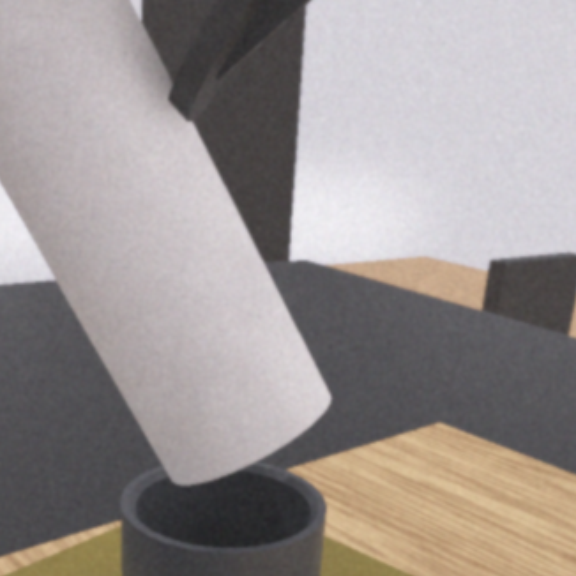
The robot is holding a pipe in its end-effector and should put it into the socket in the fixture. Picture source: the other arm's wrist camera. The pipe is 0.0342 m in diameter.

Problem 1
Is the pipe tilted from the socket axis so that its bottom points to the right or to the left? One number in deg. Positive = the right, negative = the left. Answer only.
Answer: +30
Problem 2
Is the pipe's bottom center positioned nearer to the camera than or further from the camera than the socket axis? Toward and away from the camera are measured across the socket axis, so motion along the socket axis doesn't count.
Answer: further
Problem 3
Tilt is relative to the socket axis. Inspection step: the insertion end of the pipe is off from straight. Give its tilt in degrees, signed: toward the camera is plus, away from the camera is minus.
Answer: 5°
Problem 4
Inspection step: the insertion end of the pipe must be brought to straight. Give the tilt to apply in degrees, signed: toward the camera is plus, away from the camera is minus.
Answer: -5°
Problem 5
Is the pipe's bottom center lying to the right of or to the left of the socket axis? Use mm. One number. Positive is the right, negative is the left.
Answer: +4.4
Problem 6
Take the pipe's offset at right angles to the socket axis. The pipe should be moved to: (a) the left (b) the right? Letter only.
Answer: a
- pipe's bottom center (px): (249, 435)
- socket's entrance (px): (223, 500)
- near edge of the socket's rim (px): (220, 544)
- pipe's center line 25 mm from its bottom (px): (186, 320)
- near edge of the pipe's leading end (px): (245, 466)
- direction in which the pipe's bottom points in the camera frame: [0.47, 0.85, 0.24]
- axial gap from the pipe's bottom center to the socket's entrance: 13.4 mm
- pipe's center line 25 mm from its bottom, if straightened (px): (255, 306)
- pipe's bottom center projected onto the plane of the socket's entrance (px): (246, 497)
